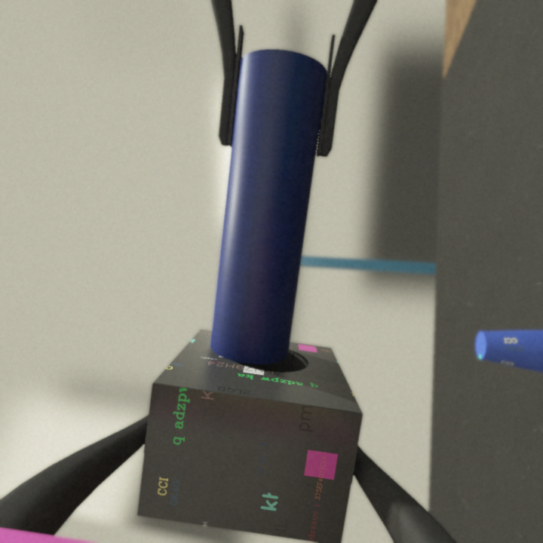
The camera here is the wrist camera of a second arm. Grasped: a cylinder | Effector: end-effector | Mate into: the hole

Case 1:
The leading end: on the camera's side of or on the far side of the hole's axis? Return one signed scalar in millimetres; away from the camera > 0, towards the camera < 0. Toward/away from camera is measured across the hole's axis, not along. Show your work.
Leading end at (249, 348), hole at (267, 356)
Gap along the axis ≈ 0.8 mm
Pushed straight in, it lands at (249, 350)
Its miss has a component of 3.2 px away from the camera
Scale that way ≈ 1.0 px/mm
Offset = 3.2 / 1.0 = 3.2 mm
So: +3.2
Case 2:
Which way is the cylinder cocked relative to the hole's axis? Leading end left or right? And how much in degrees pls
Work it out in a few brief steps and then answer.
Leading end at (249, 348)
50 mm back along its center line: (269, 188)
If it were straight, that would be at (271, 189)
The difference has a component of 2.2 px left
At about 3.32 px/mm, that's 2.2 / 3.32 = 0.7 mm
Its back end leans asin(0.7 / 50) = 1° that way, so its leading end points right
So: Right, 1°
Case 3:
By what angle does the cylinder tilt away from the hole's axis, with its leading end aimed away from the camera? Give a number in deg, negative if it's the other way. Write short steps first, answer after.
If it were straight, the cylinder would be seen about 73° from end-on
It's seen about 70° from end-on
Its back end leans 73 - 70 = 3° towards the camera, so its leading end points away from the camera
So: +3
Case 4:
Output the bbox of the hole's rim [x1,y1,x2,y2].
[226, 343, 308, 372]
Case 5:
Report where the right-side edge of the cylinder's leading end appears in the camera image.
(288, 353)
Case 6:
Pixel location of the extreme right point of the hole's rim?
(308, 362)
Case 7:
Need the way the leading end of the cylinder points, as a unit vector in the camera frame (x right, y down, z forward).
[-0.13, 0.98, 0.14]
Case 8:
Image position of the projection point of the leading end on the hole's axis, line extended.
(267, 353)
